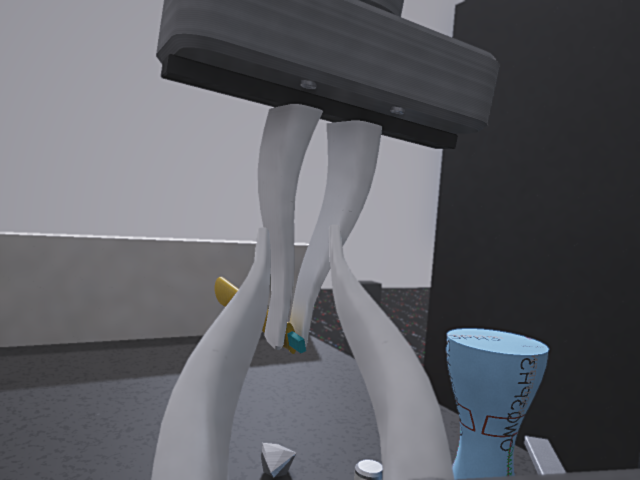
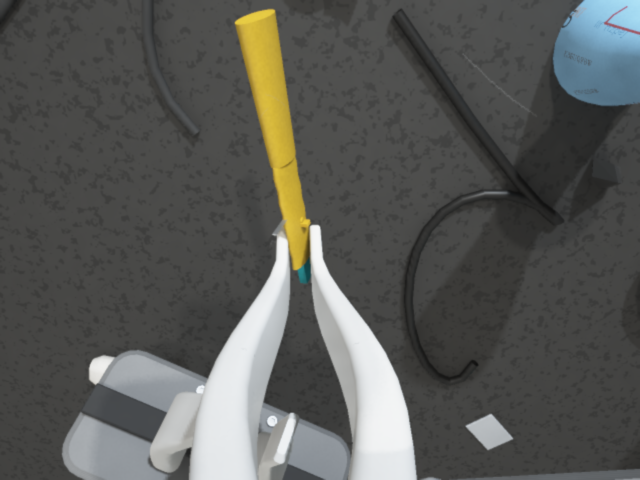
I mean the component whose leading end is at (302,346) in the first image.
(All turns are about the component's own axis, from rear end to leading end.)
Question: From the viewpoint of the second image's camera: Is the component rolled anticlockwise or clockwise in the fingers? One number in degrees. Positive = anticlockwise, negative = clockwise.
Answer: -22

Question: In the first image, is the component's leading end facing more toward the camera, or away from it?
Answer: Toward

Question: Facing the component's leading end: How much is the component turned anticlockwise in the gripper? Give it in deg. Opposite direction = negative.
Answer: 22
